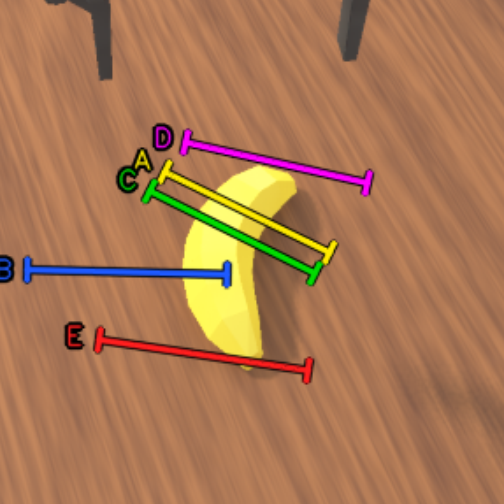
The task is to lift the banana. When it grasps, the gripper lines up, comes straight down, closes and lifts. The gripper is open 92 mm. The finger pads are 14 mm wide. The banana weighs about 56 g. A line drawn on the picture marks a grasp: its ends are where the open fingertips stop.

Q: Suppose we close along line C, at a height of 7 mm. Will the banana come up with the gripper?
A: Yes.
